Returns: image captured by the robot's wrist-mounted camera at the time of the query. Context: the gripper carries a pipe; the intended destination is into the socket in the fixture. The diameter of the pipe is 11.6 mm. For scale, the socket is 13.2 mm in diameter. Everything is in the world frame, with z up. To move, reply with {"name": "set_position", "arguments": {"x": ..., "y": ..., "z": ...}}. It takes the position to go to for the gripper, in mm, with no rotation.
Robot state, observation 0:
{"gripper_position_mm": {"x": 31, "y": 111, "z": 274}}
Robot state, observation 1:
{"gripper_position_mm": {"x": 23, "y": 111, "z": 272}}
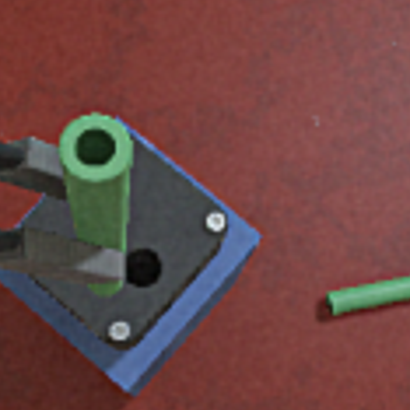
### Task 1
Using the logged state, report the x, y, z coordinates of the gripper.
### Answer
{"x": 23, "y": 111, "z": 272}
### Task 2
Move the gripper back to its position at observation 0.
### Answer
{"name": "set_position", "arguments": {"x": 31, "y": 111, "z": 274}}
